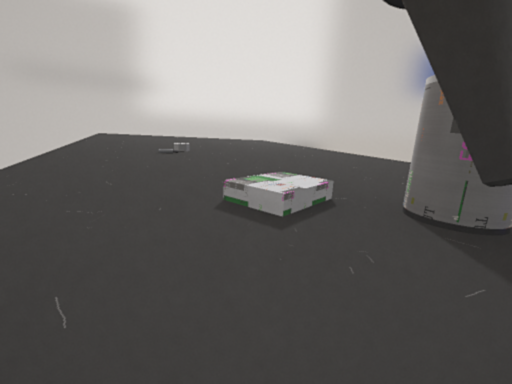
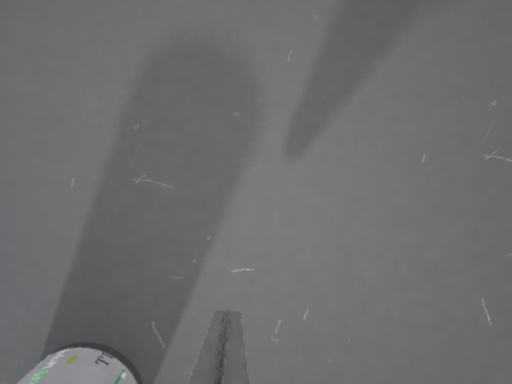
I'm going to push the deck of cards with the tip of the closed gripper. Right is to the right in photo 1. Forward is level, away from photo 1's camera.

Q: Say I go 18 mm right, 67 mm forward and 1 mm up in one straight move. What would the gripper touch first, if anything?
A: Nothing
